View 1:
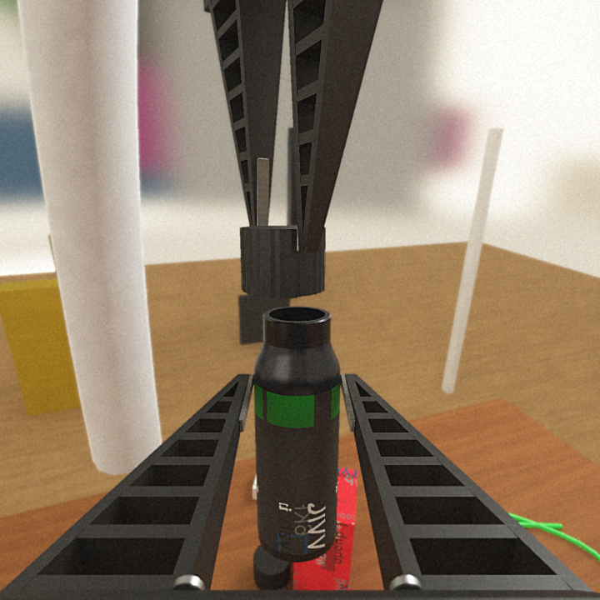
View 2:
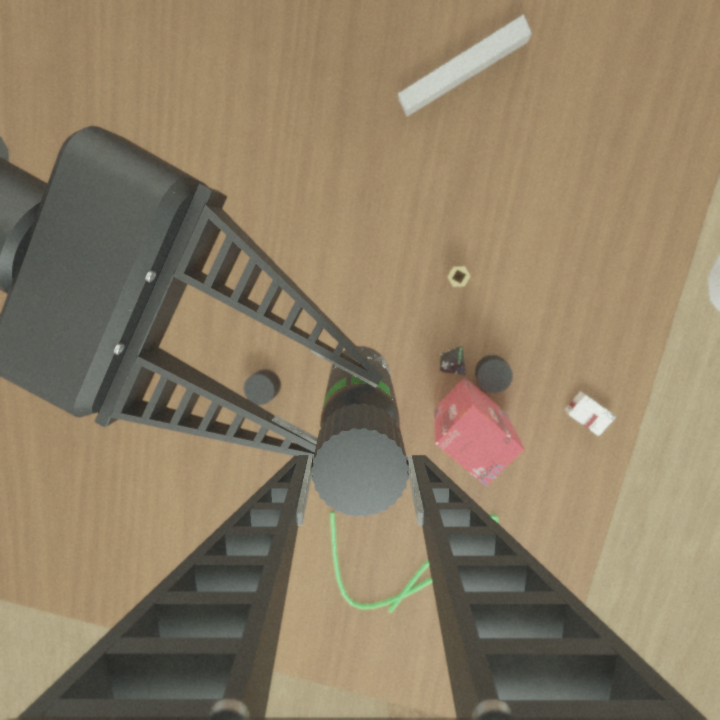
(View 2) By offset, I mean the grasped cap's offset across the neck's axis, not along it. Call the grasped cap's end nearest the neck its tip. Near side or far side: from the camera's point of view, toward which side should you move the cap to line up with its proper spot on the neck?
Far side

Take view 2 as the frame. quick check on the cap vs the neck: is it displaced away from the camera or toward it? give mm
toward the camera, 6.1 mm

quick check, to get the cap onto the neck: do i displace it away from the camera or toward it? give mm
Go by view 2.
away from the camera, 6.1 mm
